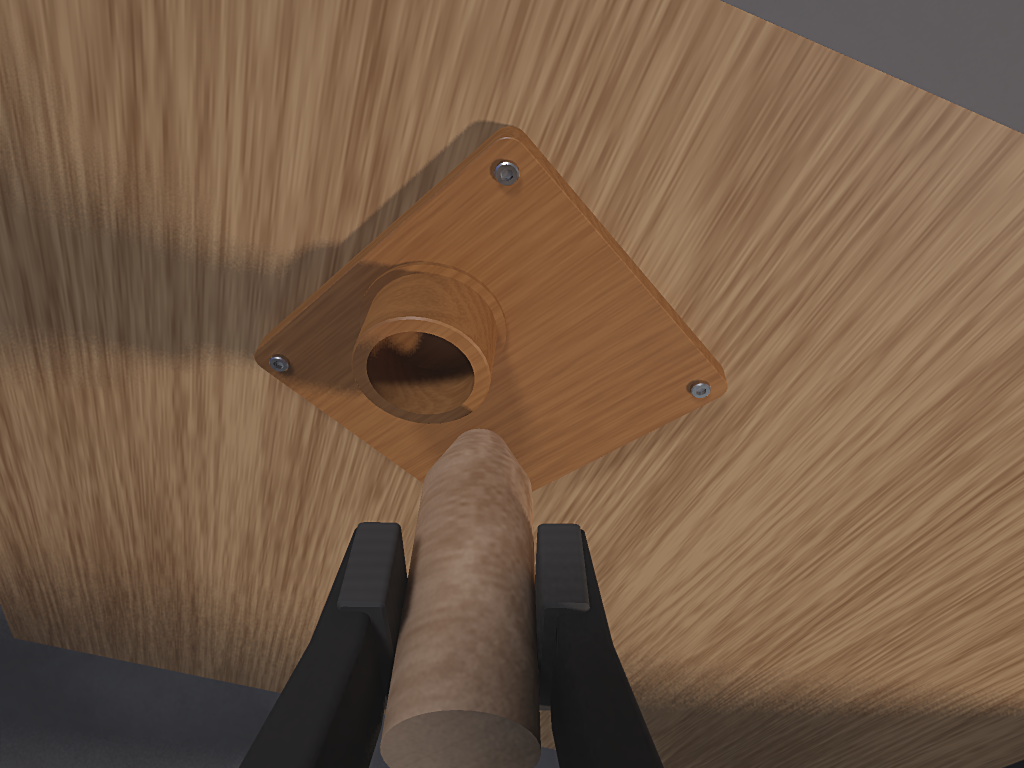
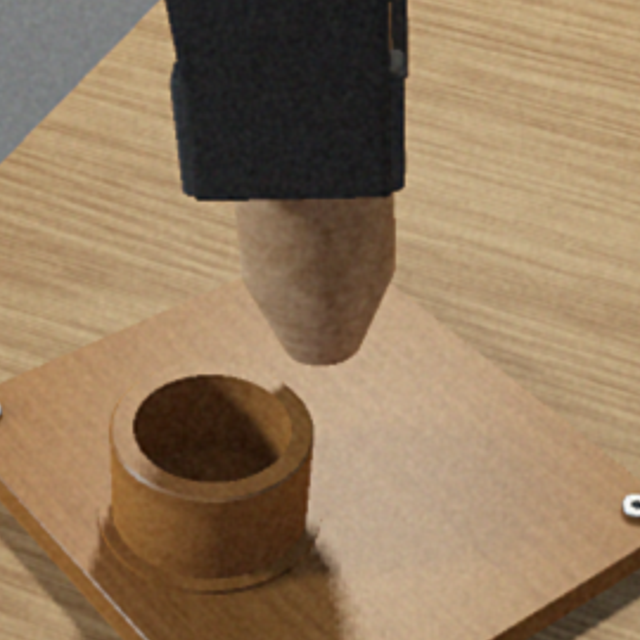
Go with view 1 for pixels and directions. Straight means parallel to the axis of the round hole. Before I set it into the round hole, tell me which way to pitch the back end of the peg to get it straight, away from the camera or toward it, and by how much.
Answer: Away from the camera by 7°
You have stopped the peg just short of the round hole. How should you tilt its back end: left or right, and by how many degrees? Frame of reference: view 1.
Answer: Left, 2°
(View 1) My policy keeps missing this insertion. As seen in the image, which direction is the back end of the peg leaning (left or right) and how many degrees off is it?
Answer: Right, 2 degrees
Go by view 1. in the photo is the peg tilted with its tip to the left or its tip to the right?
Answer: left
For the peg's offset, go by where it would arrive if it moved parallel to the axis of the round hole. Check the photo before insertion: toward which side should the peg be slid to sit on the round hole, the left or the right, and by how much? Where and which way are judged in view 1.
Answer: The left, 14.8 mm
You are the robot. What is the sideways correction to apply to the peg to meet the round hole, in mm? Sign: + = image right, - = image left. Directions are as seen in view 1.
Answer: -14.8 mm
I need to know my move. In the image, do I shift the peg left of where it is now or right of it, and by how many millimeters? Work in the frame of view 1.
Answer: Left of it, 14.8 mm
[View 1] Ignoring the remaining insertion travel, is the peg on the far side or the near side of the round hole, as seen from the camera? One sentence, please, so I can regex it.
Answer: It is on the far side.
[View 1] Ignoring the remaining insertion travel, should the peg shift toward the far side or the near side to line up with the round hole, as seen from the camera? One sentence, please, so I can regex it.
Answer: It should shift toward the near side.
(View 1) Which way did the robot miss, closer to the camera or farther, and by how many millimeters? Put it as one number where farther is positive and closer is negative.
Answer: +11.4 mm
